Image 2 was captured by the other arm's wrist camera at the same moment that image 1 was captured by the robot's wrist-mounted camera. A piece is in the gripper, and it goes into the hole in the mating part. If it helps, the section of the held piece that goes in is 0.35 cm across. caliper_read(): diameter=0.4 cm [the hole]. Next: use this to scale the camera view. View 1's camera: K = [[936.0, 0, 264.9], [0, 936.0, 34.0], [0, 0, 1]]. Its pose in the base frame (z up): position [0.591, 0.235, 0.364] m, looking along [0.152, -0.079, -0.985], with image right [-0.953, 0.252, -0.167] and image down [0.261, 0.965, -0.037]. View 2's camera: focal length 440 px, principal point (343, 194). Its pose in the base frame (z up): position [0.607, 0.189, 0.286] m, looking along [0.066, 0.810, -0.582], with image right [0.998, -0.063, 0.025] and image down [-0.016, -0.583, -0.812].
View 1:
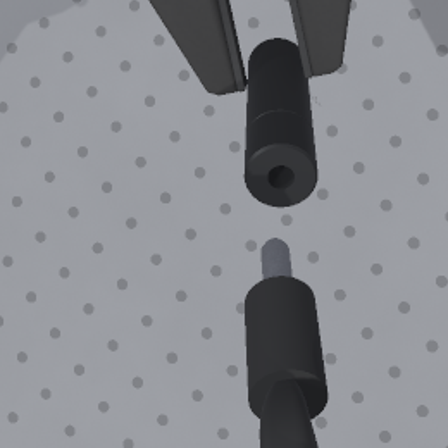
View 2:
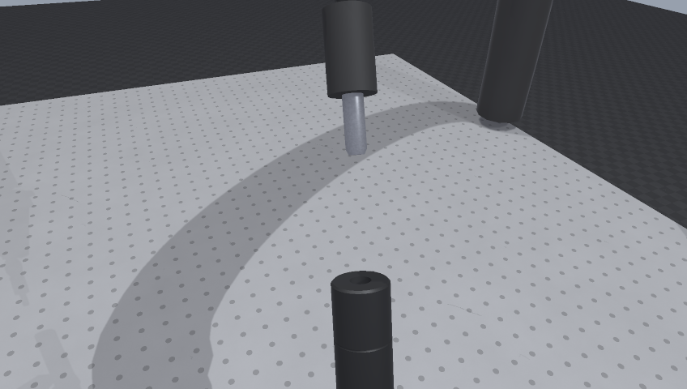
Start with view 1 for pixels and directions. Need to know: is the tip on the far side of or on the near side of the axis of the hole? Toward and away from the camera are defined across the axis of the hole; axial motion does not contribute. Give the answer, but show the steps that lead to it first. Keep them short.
View 1: tip at (274, 246), hole at (281, 177)
View 2: tip at (356, 154), hole at (360, 280)
Let g be the gap along the axis, d the offset away from view 1's camera, and s the offset to the right in view 1
s ≈ -1.1 mm
In view 1 it looks 8.3 mm out along the axis: 0.52 g + 0.85 d + 0.01 s = 8.3
In view 2 it looks 20.1 mm out along the axis: 0.94 g + 0.35 d + 0.07 s = 20.1
Solving: g = 23.1 mm, d = -4.3 mm
Answer: Near side
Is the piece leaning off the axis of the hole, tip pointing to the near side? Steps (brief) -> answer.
If it were straight, the piece would be seen about 35° from end-on
It's seen about 41° from end-on
Its rear end leans 41 - 35 = 6° to the far side, so its tip points to the near side
Answer: Yes
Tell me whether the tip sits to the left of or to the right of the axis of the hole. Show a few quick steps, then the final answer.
Tip at (274, 246), hole at (281, 177)
Gap along the axis ≈ 23.1 mm
Pushed straight in, it lands at (273, 152)
Its miss has a component of 7.5 px left
Scale that way ≈ 6.82 px/mm
Offset = 7.5 / 6.82 = 1.1 mm
Answer: Left
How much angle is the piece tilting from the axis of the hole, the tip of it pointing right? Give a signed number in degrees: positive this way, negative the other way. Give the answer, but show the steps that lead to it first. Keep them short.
Tip at (274, 246)
20 mm back along its center line: (286, 374)
If it were straight, that would be at (276, 361)
The difference has a component of 8.9 px right
At about 9.66 px/mm, that's 8.9 / 9.66 = 0.9 mm
Its rear end leans asin(0.9 / 20) = 3° that way, so its tip points left
Answer: -3
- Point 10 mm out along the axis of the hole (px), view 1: (282, 215)
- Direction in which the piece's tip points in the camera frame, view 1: [-0.05, -0.47, 0.88]
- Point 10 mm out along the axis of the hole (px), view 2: (358, 226)
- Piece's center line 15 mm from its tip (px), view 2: (350, 61)
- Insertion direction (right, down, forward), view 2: [0.05, 0.99, 0.16]
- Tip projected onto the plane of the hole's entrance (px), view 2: (362, 289)
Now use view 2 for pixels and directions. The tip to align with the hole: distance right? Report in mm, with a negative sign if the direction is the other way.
-0.3
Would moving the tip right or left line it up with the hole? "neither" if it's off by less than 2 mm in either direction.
neither
